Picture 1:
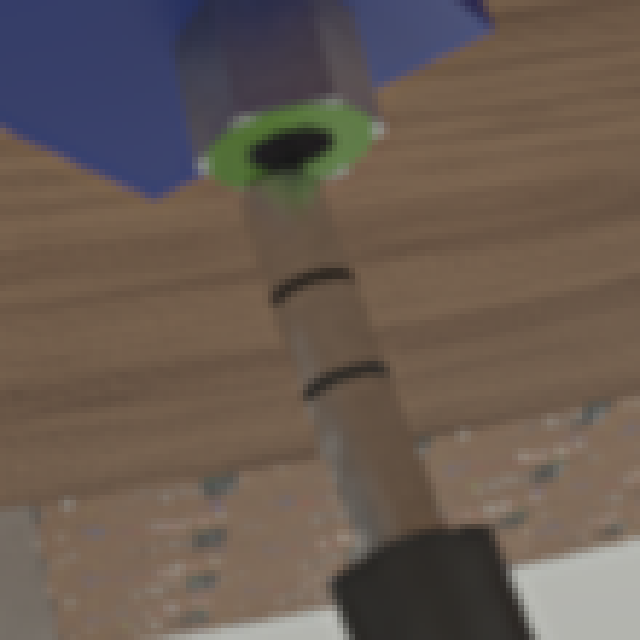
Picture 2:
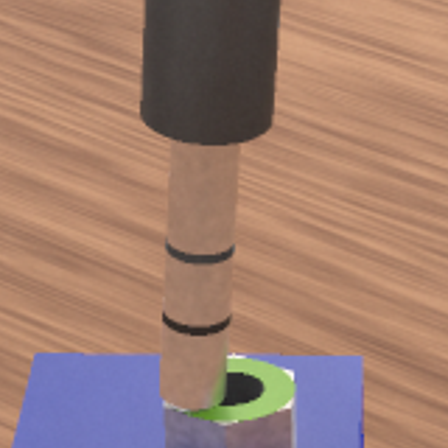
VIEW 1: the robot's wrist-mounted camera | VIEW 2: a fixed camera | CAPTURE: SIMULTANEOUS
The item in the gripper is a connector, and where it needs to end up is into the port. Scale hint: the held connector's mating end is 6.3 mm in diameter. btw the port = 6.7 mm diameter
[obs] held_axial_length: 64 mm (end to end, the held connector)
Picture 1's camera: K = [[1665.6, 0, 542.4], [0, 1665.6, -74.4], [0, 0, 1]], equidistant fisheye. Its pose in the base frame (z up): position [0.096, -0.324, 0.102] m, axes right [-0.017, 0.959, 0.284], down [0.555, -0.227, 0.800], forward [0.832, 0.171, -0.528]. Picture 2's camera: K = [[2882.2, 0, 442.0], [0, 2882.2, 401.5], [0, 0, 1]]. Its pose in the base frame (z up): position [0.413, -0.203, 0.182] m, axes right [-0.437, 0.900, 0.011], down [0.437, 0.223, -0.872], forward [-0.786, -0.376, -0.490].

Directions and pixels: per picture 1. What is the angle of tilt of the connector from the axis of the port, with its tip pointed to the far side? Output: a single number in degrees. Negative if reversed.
0
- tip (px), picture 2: x=192, y=400
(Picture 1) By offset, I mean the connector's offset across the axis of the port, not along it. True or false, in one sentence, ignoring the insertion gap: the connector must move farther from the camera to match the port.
False, it must not move farther from the camera.
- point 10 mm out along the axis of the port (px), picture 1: x=322, y=273
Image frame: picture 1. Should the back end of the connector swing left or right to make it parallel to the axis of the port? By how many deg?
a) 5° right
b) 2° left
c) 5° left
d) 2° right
c
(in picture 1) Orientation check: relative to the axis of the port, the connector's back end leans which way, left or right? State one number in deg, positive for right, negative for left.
+5
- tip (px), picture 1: x=274, y=182
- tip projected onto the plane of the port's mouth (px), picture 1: x=273, y=178
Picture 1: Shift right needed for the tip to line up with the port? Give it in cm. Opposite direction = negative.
+0.17
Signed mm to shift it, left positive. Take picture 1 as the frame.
-1.7 mm
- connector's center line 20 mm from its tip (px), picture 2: x=201, y=214
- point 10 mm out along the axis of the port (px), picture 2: x=227, y=296
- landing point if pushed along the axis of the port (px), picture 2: x=192, y=403
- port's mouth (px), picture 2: x=229, y=389
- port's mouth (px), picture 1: x=291, y=148
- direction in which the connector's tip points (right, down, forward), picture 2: [-0.09, 0.85, 0.52]
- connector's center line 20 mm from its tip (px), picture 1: x=361, y=426
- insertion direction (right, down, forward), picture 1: [-0.28, -0.80, 0.53]
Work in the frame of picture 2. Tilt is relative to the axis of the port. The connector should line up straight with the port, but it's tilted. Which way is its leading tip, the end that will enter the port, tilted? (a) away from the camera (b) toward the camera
a
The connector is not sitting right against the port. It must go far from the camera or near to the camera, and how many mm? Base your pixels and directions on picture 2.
Far from the camera, by 2.6 mm.
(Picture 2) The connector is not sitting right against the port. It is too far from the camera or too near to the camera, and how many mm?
Too near to the camera, by 2.6 mm.
